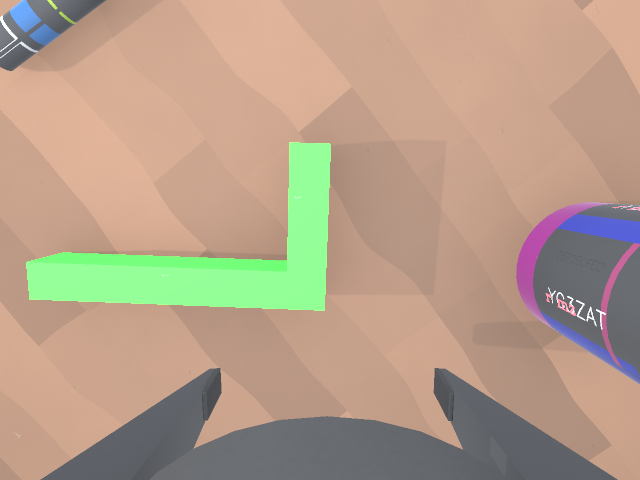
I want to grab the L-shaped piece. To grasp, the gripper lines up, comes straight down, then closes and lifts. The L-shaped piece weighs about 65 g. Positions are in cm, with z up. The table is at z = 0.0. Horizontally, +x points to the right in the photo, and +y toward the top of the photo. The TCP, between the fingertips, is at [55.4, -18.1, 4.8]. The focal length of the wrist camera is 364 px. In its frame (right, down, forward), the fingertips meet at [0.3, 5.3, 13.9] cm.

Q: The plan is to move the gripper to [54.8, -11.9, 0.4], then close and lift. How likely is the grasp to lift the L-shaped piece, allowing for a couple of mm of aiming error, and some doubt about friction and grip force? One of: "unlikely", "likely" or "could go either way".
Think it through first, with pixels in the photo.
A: Open fingertips: [230, 208] and [400, 207]
Their height above the table: 0.4 cm
Way in: clear.
The fingers overlap it by 1.9 cm from their tips.
Width at the pads: 1.7 cm
Once gripped, the pads press on it head-on.
Weight: about 65 g
Center of mass: [221, 259], 4.7 cm horizontally from the middle of where it's gripped
The pads can hold that.
Answer: likely
